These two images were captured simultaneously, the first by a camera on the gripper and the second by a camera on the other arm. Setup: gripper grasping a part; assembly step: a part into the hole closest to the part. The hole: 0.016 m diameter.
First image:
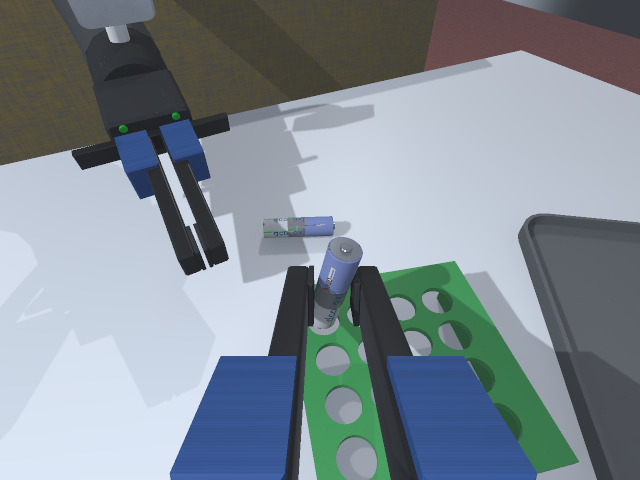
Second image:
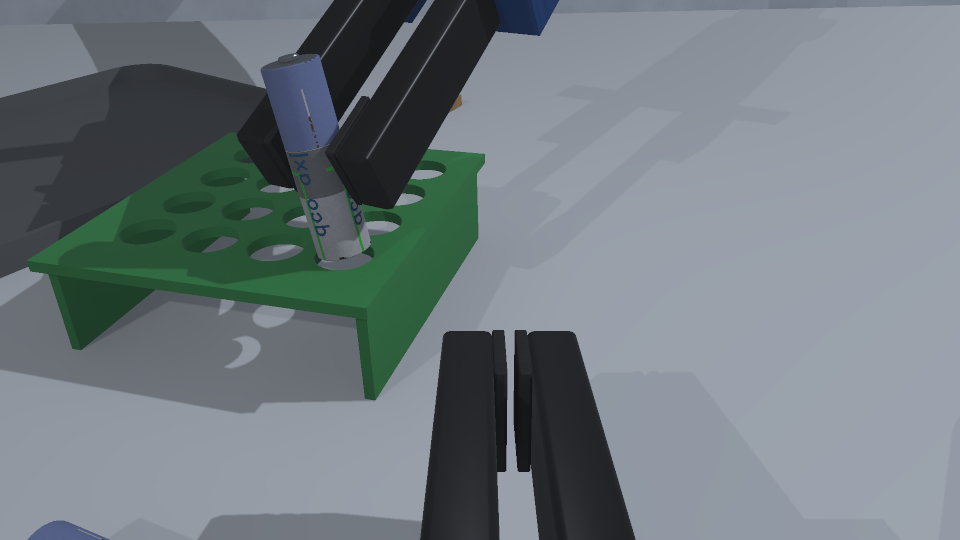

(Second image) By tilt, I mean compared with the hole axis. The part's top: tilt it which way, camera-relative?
Toward the camera.
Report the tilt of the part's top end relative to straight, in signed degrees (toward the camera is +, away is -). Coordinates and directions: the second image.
-6°
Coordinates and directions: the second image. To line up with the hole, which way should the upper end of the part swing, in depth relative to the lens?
Toward the lens
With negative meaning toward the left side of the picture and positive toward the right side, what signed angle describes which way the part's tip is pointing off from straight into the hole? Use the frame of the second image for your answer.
+9°
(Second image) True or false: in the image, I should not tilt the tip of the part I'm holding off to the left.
False
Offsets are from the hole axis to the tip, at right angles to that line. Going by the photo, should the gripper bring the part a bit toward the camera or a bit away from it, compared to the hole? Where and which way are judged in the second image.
A bit away from the camera, 1.4 mm.
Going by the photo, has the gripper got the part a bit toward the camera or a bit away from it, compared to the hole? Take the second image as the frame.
A bit toward the camera, 1.4 mm.
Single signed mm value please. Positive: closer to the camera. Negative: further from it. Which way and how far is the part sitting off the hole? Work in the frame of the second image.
1.4
